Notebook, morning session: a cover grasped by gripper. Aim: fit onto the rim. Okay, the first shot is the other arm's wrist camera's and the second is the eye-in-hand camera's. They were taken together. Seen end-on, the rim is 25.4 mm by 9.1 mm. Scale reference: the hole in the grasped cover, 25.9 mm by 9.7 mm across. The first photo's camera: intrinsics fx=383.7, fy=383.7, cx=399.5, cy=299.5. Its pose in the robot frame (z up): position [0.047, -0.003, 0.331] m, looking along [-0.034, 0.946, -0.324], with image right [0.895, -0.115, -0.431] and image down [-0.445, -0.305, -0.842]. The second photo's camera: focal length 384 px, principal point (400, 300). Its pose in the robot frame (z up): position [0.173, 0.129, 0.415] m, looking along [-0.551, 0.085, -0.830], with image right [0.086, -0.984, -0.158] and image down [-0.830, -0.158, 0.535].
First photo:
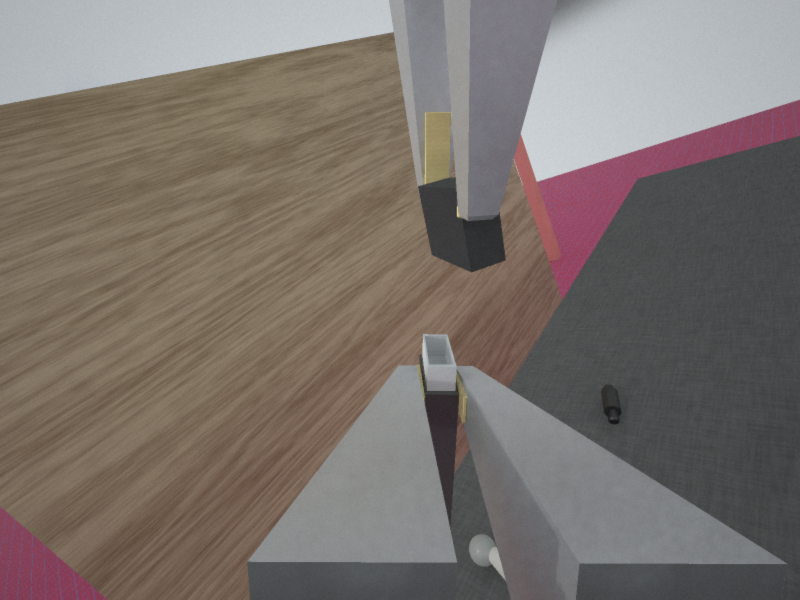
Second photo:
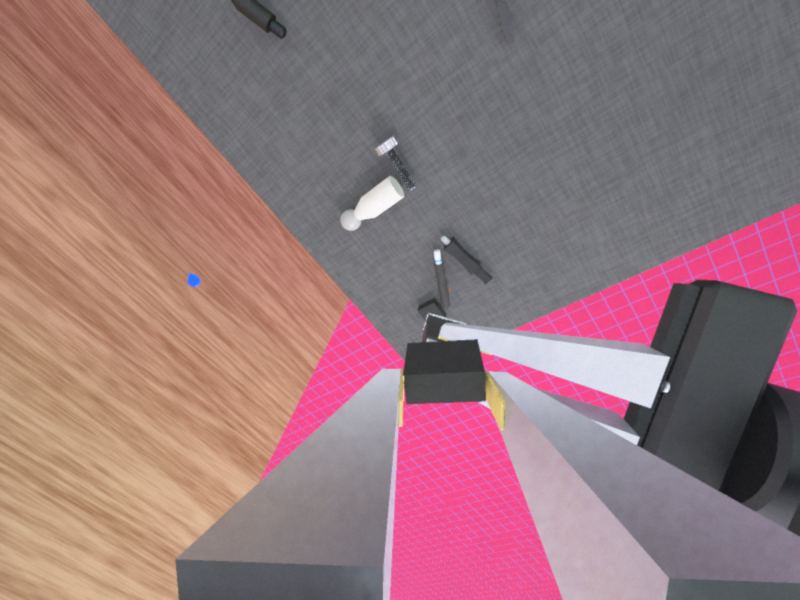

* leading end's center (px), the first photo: (465, 258)
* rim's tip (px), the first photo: (438, 349)
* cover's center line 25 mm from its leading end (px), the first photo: (452, 182)
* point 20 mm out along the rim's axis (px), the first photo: (440, 294)
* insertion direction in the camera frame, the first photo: [-0.01, 0.95, 0.32]
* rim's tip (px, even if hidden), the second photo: (449, 357)
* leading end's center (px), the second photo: (443, 354)
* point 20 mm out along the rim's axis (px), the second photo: (451, 369)
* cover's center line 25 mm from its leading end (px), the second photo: (444, 388)
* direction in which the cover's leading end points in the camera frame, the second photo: [0.09, -0.35, 0.93]
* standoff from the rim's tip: 30.8 mm
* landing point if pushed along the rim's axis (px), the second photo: (441, 338)
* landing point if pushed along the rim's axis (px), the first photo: (460, 341)
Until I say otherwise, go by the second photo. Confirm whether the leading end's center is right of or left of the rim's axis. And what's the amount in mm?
left, 3.9 mm
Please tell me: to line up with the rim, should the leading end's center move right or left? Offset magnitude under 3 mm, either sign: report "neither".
right
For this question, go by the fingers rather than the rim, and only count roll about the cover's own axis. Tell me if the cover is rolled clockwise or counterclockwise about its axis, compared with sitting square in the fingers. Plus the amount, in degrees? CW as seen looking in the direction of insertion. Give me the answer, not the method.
counterclockwise, 7 deg
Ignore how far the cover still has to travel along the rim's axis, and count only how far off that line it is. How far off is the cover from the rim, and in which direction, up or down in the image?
10.0 mm up
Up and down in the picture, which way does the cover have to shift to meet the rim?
Down
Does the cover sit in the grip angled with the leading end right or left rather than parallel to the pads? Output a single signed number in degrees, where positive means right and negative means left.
3
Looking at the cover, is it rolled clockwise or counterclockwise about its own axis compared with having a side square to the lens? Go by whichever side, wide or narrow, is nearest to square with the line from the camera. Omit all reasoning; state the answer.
counterclockwise
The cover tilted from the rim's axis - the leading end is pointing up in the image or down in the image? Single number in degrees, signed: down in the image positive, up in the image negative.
-14
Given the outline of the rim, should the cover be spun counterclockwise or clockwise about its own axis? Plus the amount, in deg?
clockwise, 20 deg
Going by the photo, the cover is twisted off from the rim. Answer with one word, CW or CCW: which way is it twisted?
CCW
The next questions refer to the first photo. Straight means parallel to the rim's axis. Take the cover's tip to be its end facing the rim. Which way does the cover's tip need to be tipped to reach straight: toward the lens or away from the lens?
Toward the lens, by 6°.
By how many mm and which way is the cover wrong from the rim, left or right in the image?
7.6 mm right
